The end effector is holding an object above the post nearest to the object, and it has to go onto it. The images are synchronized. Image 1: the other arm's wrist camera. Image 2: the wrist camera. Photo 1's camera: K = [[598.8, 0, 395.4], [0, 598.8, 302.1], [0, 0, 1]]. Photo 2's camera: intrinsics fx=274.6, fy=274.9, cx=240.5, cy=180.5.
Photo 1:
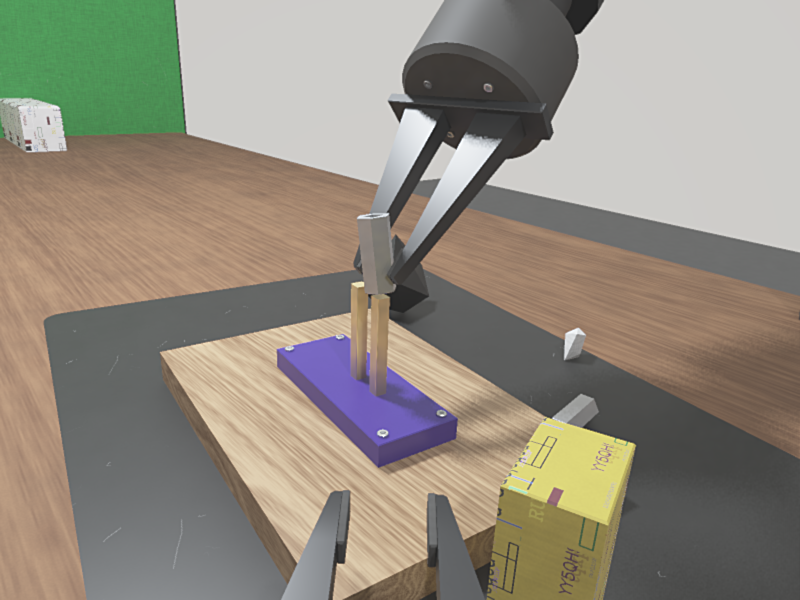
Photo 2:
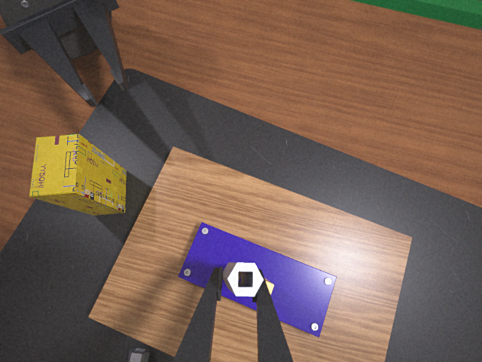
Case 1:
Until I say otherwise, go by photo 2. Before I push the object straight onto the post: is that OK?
No. Tilt the object's tail end 9° left, pivoting on its leading end. Turn it 20° clockwise, as seen from its tail end. Then push it straight on.
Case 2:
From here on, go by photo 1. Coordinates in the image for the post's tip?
(380, 296)
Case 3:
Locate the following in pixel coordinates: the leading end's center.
(380, 290)
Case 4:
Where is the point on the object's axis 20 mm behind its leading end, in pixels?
(376, 248)
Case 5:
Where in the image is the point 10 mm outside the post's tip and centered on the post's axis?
(381, 276)
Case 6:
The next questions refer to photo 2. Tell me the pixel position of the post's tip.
(235, 274)
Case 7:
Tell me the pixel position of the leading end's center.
(235, 275)
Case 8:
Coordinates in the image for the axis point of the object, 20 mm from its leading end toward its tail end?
(240, 277)
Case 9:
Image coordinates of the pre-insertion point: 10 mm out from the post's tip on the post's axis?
(234, 275)
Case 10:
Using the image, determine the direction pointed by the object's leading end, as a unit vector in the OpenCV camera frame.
[-0.15, 0.27, 0.95]
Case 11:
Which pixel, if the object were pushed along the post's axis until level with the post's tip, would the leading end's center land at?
(235, 274)
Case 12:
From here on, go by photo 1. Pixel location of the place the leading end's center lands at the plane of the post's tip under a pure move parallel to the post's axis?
(380, 296)
